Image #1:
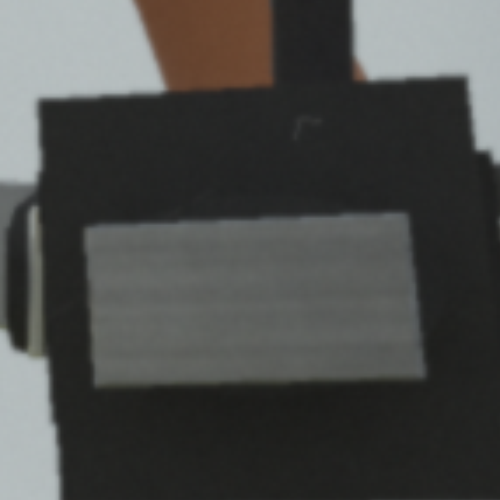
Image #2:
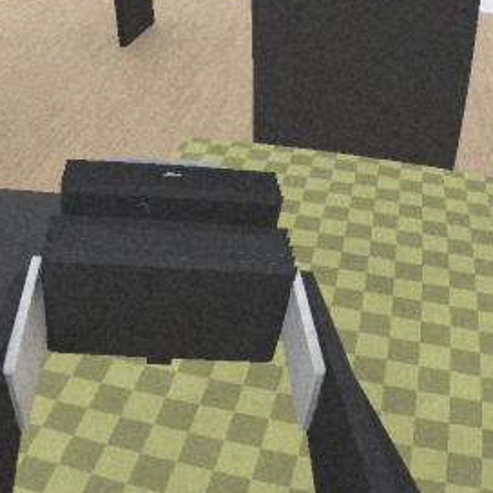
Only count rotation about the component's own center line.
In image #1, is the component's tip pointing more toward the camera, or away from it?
toward
